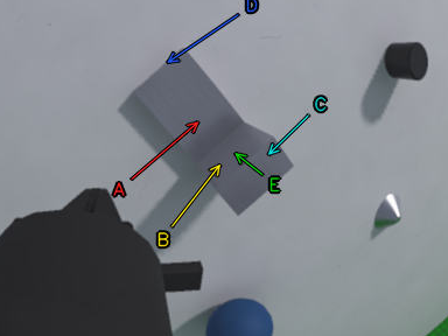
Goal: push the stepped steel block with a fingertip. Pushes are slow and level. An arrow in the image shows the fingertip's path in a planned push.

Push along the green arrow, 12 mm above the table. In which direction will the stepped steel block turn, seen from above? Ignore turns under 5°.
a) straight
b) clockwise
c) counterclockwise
a
